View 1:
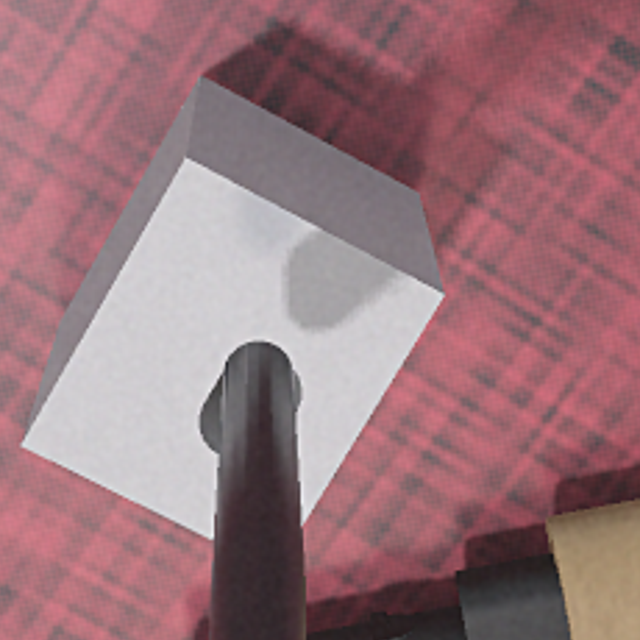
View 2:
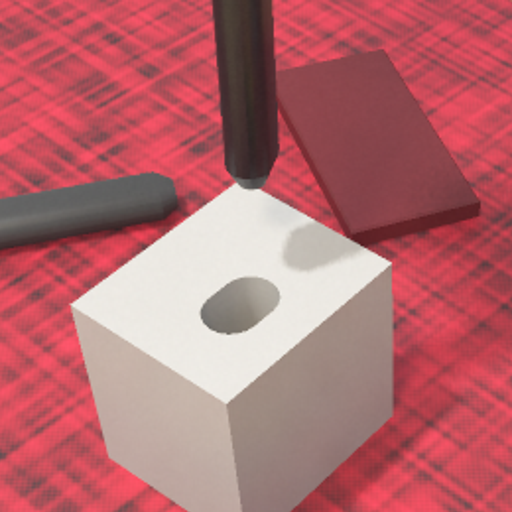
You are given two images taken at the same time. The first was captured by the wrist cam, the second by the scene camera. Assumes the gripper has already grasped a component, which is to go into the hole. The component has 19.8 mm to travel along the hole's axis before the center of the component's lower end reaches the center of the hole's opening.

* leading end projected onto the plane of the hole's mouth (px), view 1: [259, 320]
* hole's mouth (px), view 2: [240, 304]
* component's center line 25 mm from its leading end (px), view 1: [257, 461]
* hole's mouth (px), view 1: [250, 407]
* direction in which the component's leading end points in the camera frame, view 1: [-0.06, -0.17, 0.98]

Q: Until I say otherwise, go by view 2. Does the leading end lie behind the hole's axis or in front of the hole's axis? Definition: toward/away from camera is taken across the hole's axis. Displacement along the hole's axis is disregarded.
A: behind

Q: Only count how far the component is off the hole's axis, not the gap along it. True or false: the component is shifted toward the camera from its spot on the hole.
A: False

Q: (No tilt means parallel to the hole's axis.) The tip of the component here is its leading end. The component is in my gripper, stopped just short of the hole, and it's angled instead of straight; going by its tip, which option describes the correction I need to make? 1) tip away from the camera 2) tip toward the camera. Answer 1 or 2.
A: 1

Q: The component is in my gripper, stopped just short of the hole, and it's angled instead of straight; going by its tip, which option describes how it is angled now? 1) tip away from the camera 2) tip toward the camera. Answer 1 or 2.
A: 2
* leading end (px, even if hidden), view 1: [258, 382]
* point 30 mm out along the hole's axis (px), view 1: [246, 517]
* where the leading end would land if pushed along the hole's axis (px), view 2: [262, 260]
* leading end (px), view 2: [253, 177]
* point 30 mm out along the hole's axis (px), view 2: [224, 175]
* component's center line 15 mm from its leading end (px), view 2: [249, 103]

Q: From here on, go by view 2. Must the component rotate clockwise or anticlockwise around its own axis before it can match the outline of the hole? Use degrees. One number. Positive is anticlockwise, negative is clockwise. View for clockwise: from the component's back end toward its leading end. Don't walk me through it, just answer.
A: -28
